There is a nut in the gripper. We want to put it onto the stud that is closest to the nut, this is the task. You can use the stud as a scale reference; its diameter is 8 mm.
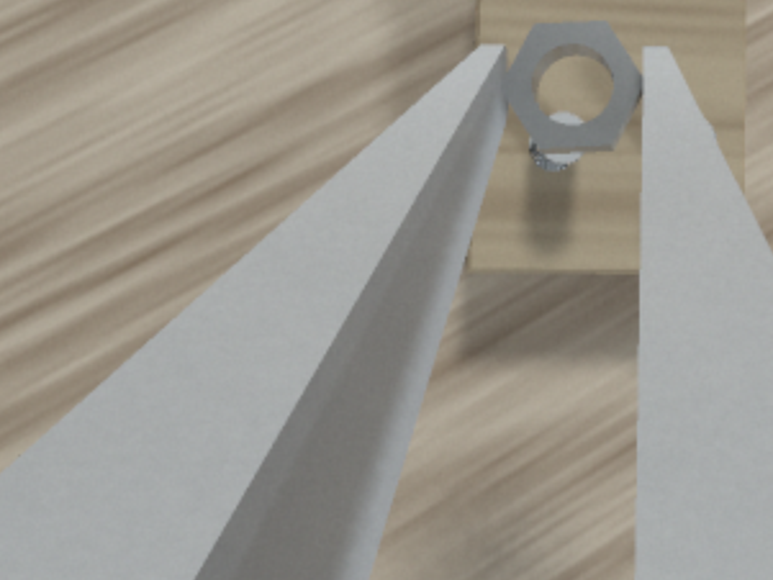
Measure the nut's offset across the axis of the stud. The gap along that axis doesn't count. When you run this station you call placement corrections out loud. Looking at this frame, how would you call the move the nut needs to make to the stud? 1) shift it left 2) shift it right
2
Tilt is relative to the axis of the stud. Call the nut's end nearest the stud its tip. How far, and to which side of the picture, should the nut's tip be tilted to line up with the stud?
9° to the left
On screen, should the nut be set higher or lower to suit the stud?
lower
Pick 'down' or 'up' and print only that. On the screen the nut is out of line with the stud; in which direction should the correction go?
down
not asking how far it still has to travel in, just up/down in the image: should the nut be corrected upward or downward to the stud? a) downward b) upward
a
